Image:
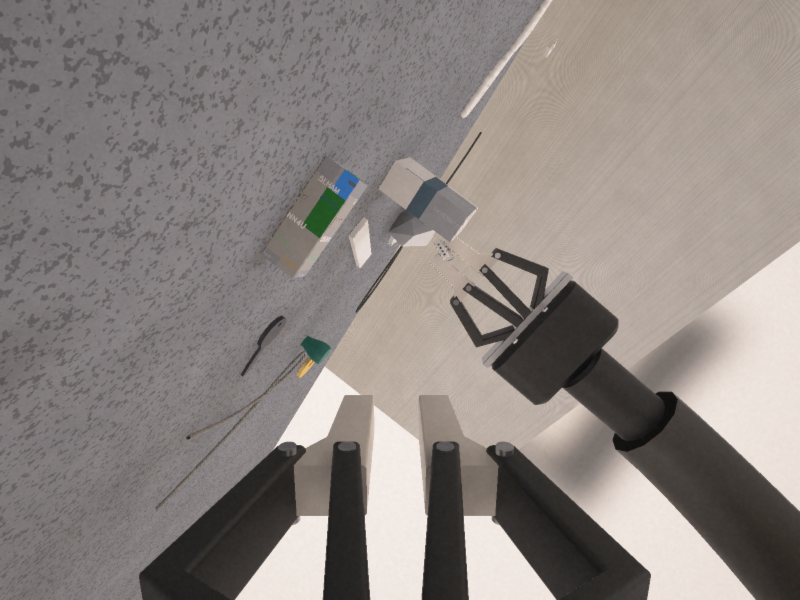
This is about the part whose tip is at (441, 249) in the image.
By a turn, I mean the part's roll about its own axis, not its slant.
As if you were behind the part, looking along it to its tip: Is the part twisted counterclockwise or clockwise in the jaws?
counterclockwise
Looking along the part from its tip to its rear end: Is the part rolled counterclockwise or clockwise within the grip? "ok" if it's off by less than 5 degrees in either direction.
clockwise
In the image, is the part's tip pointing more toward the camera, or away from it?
toward
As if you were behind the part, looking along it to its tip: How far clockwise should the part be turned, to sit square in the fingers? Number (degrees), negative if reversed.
18
